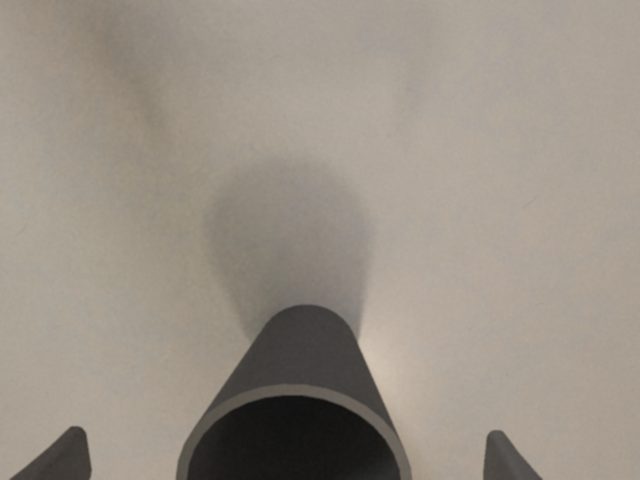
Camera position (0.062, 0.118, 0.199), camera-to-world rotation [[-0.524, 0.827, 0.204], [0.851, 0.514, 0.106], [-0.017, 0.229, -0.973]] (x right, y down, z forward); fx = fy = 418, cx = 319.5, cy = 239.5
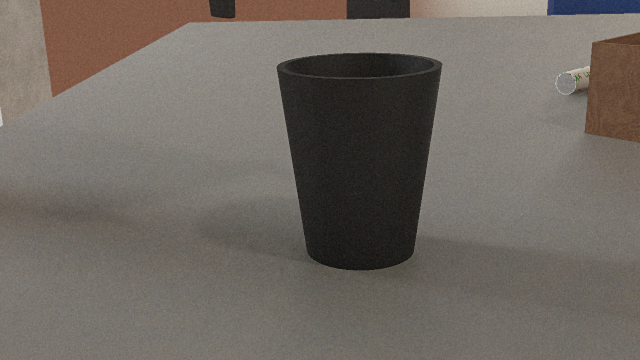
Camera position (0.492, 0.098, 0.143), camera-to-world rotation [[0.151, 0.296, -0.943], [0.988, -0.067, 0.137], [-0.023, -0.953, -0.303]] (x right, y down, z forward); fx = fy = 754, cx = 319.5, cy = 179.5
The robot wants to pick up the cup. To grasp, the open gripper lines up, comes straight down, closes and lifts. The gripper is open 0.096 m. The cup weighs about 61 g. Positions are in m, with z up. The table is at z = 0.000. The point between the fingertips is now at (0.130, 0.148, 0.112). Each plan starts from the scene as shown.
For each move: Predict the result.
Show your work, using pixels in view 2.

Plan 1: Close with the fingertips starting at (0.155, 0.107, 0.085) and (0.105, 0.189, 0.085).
Open fingertips: (230, 78) and (383, 54)
Their height above the table: 0.085 m
Way in: clear.
The fingers overlap it by 0.004 m from their tips.
They meet a corner or a slope.
That's too steep for friction to hold.
Answer: It slips out as the fingers close.

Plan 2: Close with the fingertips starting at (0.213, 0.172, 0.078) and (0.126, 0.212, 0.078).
Open fingertips: (405, 114) and (438, 73)
Their height above the table: 0.078 m
Way in: clear.
The fingers overlap it by 0.011 m from their tips.
They meet a corner or a slope.
That's too steep for friction to hold.
Answer: It slips out as the fingers close.

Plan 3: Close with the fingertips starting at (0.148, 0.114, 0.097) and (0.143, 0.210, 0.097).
Open fingertips: (244, 49) and (445, 39)
Their height above the table: 0.097 m
Way in: clear.
Between the pads: nothing. They close 0.008 m short of it.
Answer: The fingers miss it, and close on air.

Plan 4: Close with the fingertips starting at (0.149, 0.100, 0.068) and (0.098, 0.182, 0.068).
Open fingertips: (216, 114) and (367, 85)
Their height above the table: 0.068 m
Way in: clear.
The fingers overlap it by 0.021 m from their tips.
They meet a corner or a slope.
That's too steep for friction to hold.
Answer: It slips out as the fingers close.

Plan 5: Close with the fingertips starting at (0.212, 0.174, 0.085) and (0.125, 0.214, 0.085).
Open fingertips: (408, 97) and (440, 59)
Their height above the table: 0.085 m
Way in: clear.
The fingers overlap it by 0.005 m from their tips.
They meet a corner or a slope.
That's too steep for friction to hold.
Answer: It slips out as the fingers close.

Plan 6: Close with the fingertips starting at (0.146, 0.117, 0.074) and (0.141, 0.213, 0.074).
Open fingertips: (252, 100) and (448, 87)
Their height above the table: 0.074 m
Way in: clear.
The fingers overlap it by 0.016 m from their tips.
Width at the pads: 0.071 m
Once gripped, the pads press on it about 20° from head-on.
Weight: about 61 g
Center of mass: (359, 164), 0.015 m horizontally from the middle of where it's gripped
The pads can hold that.
Answer: It's held firmly, and lifts cleanly.

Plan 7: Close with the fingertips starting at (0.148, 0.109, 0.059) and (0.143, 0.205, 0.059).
Open fingertips: (237, 131) and (433, 117)
Their height above the table: 0.059 m
Way in: clear.
The fingers overlap it by 0.030 m from their tips.
Width at the pads: 0.072 m
Once gripped, the pads press on it about 10° from head-on.
Weight: about 61 g
Center of mass: (359, 164), 0.014 m horizontally from the middle of where it's gripped
The pads can hold that.
Answer: It's held firmly, and lifts cleanly.

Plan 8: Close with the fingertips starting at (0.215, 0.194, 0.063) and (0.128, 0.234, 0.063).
Open fingertips: (459, 151) and (479, 102)
Their height above the table: 0.063 m
Way in: clear.
Between the pads: nothing. They close 0.005 m to the side of it.
Answer: The fingers miss it, and close on air.
